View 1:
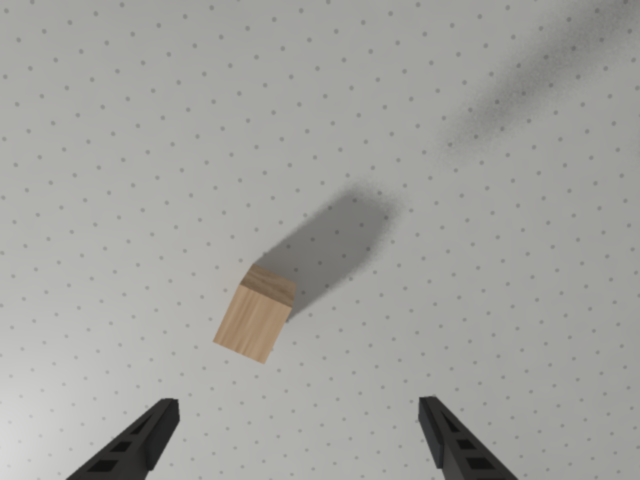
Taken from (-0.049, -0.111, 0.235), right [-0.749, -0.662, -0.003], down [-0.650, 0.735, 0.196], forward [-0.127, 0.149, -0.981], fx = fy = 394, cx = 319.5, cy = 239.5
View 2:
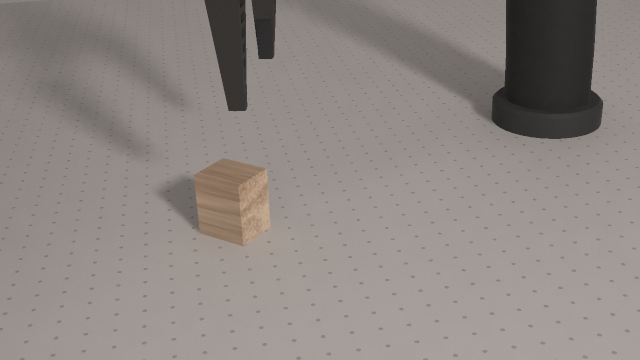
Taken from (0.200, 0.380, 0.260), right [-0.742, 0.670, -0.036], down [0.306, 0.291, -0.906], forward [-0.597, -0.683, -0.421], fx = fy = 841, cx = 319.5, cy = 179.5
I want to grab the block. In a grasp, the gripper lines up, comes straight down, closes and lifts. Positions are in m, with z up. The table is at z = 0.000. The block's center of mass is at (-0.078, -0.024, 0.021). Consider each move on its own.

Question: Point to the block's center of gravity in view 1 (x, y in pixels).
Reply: (258, 310)

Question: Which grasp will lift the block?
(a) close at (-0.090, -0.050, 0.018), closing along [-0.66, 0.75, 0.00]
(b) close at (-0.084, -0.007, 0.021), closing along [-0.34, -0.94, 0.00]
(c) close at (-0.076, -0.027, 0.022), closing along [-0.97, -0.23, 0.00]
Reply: (c)

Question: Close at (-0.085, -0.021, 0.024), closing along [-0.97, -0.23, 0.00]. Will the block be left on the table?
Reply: No

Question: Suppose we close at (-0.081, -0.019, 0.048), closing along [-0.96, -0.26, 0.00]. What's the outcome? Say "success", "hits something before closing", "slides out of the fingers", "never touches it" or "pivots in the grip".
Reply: never touches it
